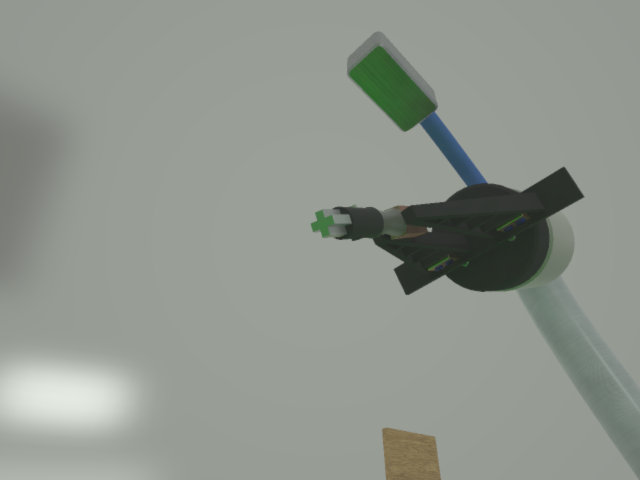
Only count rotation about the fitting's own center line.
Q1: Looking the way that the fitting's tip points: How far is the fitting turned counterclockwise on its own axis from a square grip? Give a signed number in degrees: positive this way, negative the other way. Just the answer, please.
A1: 12
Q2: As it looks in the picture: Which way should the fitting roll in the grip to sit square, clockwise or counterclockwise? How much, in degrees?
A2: counterclockwise, 12°
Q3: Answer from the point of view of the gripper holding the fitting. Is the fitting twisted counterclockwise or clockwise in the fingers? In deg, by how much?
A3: counterclockwise, 12°
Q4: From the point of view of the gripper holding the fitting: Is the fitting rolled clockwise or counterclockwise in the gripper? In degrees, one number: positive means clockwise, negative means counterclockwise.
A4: -12
